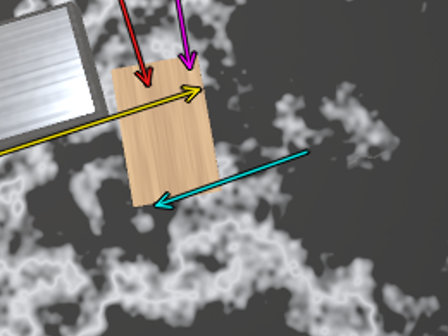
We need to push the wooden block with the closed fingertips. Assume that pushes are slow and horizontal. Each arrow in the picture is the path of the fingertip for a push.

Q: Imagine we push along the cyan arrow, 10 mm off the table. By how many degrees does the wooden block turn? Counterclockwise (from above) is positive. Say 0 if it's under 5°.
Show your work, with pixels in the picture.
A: The push goes from (306, 151) to (156, 205).
In the picture, it goes mostly left.
The center of mass is at (167, 130).
The push's line passes below the center of mass.
Pushing left, below the center of mass, turns it clockwise.
Answer: -50
